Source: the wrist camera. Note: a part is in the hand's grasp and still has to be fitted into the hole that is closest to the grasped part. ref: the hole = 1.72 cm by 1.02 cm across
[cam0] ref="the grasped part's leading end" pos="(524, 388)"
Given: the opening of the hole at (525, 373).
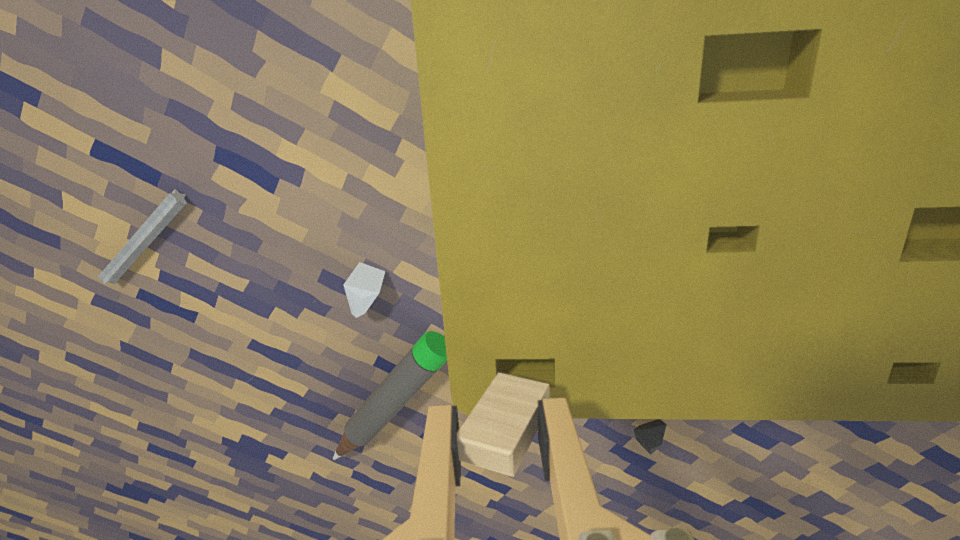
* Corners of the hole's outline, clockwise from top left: (495, 358), (555, 358), (555, 387), (496, 387)
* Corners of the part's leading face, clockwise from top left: (501, 373), (547, 384), (547, 403), (502, 392)
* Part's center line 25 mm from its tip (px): (488, 448)
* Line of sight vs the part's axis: 43.7°
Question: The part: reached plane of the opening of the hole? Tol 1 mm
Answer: No
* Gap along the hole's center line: 6 mm
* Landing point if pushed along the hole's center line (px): (524, 376)
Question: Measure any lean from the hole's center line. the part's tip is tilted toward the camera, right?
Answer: yes
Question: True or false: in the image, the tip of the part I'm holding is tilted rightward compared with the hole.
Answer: True
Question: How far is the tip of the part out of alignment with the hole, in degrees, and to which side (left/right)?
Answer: 20.3 degrees, right
